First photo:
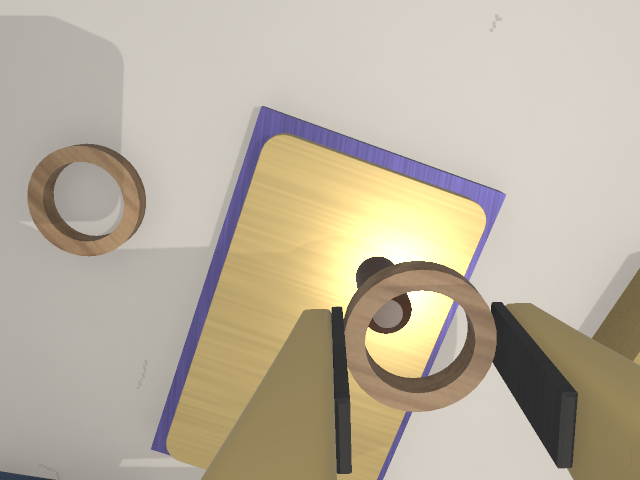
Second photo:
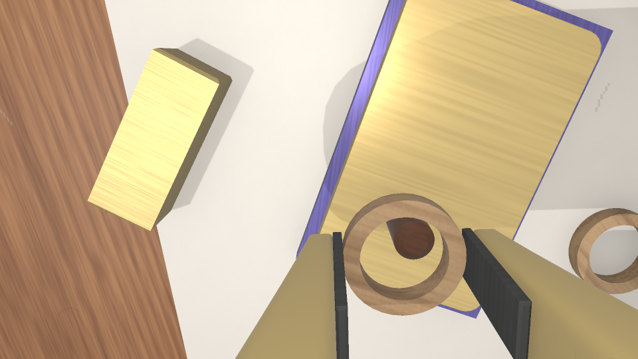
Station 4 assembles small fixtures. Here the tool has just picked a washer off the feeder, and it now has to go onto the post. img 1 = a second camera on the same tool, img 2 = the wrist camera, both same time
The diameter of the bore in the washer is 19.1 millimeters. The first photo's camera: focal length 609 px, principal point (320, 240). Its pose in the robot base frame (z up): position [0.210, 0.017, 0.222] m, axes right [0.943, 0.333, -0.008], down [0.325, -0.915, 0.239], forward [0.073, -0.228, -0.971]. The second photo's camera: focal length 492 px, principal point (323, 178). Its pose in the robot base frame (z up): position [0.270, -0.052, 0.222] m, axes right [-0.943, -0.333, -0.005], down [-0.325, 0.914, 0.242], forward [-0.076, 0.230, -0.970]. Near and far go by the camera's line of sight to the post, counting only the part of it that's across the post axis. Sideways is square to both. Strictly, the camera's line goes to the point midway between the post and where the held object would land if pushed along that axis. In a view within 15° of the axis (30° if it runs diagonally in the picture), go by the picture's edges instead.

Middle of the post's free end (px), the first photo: (387, 313)
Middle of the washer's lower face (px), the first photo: (415, 330)
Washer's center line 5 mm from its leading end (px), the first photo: (419, 341)
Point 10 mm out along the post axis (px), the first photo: (393, 334)
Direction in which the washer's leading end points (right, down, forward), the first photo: [0.01, -0.24, 0.97]
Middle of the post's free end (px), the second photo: (415, 243)
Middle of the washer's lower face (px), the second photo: (400, 249)
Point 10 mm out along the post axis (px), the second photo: (423, 260)
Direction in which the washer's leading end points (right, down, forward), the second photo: [0.01, -0.24, 0.97]
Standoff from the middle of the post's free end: 0.58 cm
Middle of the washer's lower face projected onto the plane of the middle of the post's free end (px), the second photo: (396, 239)
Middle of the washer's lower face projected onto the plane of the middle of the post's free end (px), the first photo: (410, 318)
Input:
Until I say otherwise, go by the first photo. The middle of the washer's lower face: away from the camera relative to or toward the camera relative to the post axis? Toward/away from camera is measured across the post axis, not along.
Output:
Away
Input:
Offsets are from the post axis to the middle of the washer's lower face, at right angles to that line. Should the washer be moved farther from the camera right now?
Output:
No
